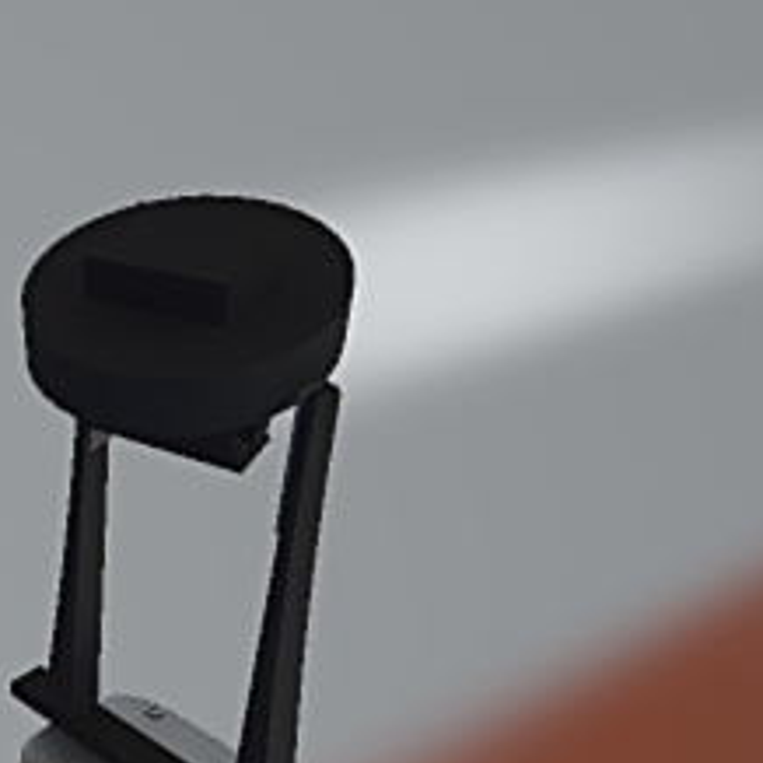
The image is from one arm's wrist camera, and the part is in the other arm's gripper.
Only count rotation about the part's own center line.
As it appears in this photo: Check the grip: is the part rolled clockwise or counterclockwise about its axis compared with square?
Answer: Counterclockwise
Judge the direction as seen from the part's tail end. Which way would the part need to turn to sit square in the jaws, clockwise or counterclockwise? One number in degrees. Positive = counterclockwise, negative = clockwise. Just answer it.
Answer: 12.6
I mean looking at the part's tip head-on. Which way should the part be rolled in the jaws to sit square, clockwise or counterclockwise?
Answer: Clockwise
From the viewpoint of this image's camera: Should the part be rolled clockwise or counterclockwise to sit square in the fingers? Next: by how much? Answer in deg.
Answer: Clockwise, 12.6°
